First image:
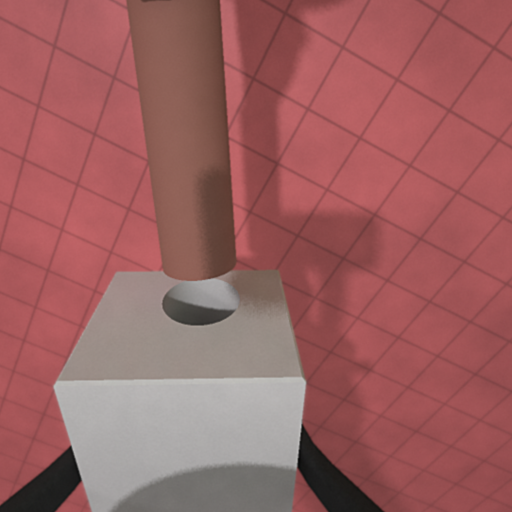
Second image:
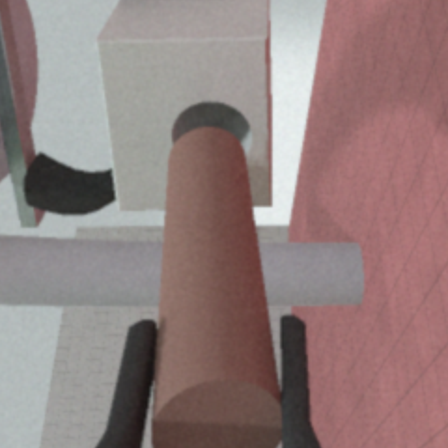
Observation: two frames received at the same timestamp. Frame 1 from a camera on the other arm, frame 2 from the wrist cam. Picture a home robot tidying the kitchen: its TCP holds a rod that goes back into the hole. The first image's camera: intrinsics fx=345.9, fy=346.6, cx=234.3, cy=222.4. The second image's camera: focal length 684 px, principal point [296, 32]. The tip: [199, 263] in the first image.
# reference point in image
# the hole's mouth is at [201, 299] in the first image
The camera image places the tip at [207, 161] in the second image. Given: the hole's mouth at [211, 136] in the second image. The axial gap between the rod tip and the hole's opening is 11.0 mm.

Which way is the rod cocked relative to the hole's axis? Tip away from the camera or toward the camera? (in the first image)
Toward
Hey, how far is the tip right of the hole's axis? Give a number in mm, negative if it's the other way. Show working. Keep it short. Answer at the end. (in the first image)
Tip at [199, 263], hole at [201, 299]
Gap along the axis ≈ 11.0 mm
Pushed straight in, it lands at [201, 299]
Its miss has a component of 0.6 px right
Scale that way ≈ 3.82 px/mm
Offset = 0.6 / 3.82 = 0.2 mm
Final answer: +0.2
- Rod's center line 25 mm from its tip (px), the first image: [190, 163]
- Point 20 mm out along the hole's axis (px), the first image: [197, 230]
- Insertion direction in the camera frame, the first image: [0.01, 0.91, 0.41]
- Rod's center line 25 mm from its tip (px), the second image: [210, 223]
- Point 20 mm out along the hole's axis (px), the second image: [204, 183]
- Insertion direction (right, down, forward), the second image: [-0.03, -0.38, 0.92]
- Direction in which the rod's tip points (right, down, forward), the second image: [-0.14, -0.33, 0.93]
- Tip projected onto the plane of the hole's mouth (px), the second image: [211, 137]
